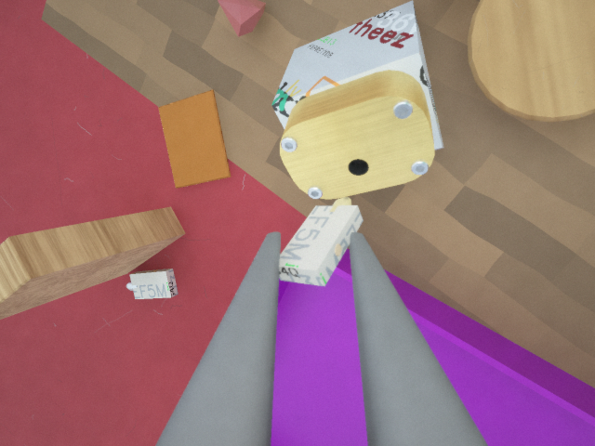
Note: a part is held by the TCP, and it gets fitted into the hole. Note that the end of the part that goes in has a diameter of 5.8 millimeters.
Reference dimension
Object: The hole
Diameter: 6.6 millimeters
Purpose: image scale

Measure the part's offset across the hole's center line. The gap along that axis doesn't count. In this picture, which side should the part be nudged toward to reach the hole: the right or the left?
It should be nudged toward the right.
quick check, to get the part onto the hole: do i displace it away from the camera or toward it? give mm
toward the camera, 3.6 mm
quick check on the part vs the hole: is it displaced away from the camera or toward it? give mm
away from the camera, 3.6 mm
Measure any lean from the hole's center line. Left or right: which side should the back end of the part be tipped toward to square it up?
Right
